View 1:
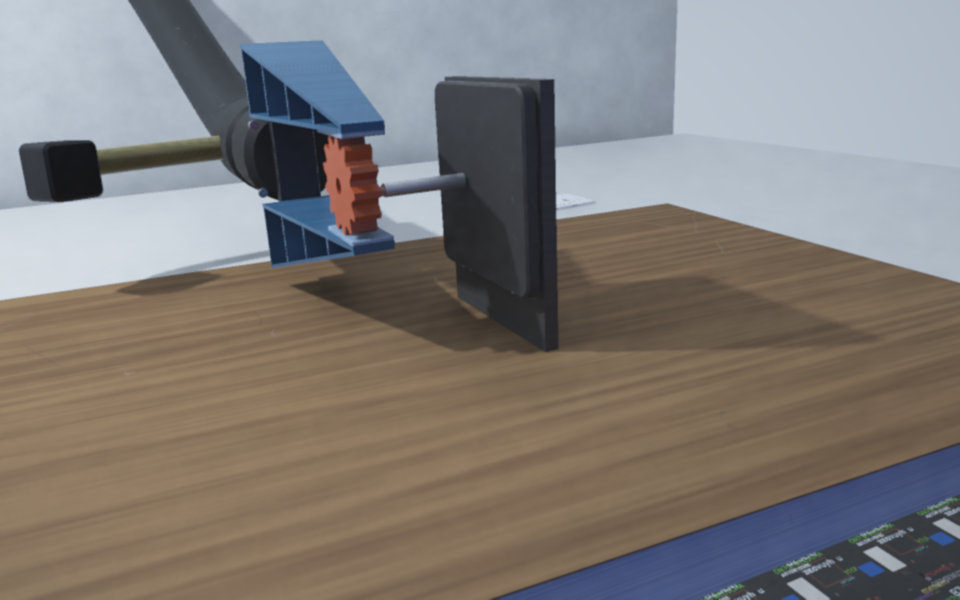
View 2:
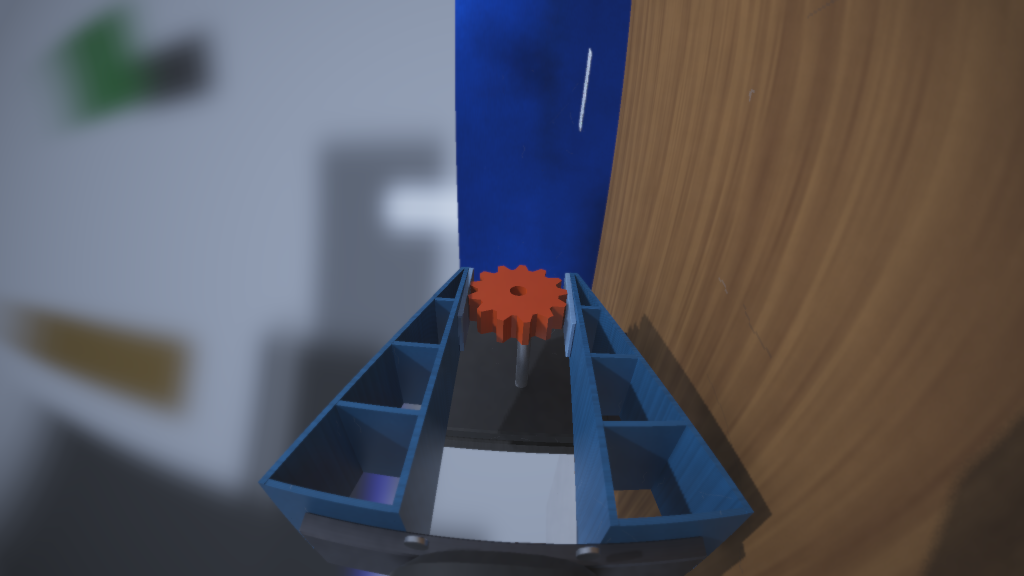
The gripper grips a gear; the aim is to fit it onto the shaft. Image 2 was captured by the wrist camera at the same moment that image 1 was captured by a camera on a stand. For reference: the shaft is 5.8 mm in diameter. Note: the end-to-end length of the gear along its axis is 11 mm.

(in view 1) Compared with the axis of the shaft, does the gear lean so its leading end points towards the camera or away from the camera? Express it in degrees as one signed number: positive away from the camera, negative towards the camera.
0
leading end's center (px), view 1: (364, 182)
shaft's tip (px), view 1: (380, 190)
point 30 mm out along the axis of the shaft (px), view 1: (306, 200)
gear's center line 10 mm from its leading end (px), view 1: (340, 186)
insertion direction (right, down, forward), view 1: [0.90, -0.18, 0.41]
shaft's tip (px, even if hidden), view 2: (525, 323)
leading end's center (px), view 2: (517, 312)
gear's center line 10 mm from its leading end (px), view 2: (518, 292)
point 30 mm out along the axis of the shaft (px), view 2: (530, 261)
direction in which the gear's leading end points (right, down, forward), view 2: [-0.03, 0.83, 0.56]
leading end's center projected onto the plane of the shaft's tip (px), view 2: (516, 324)
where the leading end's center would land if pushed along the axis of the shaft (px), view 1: (379, 181)
